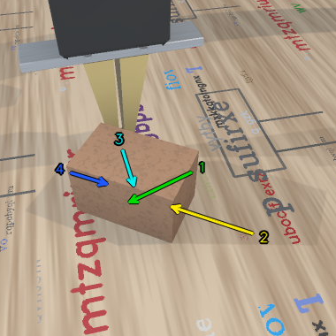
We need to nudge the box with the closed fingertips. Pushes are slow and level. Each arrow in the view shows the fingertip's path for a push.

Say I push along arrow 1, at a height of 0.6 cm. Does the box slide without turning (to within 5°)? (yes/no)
no
